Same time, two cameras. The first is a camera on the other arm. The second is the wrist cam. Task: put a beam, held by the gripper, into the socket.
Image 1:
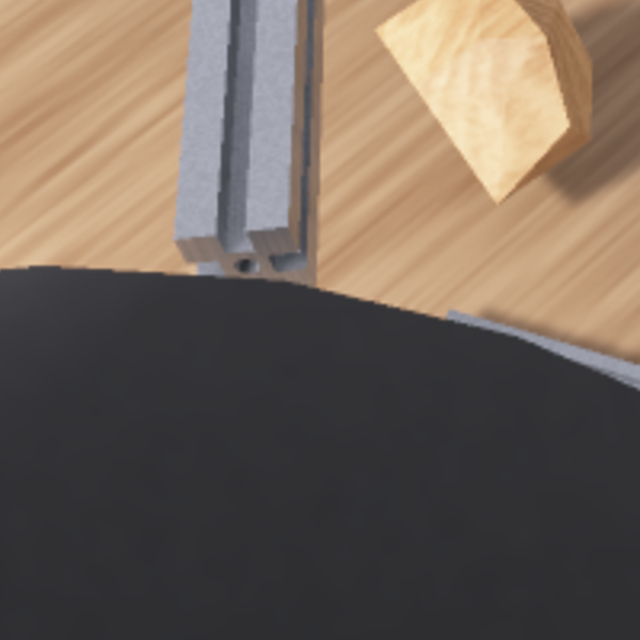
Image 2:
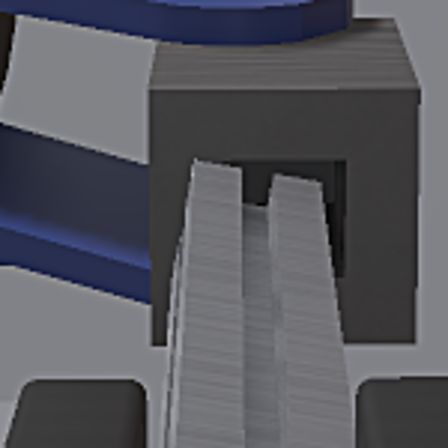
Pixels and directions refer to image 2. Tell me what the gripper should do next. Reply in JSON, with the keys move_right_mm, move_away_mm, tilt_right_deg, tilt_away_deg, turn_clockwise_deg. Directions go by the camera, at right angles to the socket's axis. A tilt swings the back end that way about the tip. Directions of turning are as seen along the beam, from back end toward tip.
{"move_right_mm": 3.1, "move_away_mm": 2.8, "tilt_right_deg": 0, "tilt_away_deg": -2, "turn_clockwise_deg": -11}
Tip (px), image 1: (246, 266)
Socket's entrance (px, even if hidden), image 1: (280, 389)
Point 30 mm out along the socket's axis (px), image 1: (282, 116)
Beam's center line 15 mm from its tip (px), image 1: (253, 132)
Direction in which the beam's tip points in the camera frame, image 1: [0.03, 0.88, -0.48]
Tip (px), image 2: (245, 230)
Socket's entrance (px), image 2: (284, 219)
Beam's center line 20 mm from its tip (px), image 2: (247, 337)
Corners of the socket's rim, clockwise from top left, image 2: (222, 160), (346, 159), (345, 277), (222, 278)
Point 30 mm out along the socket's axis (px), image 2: (293, 363)
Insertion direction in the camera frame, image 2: [-0.01, -0.21, 0.98]
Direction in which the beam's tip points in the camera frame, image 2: [-0.02, -0.24, 0.97]
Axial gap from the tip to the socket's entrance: 10.6 mm
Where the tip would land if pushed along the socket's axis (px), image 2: (245, 188)
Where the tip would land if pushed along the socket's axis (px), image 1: (244, 370)
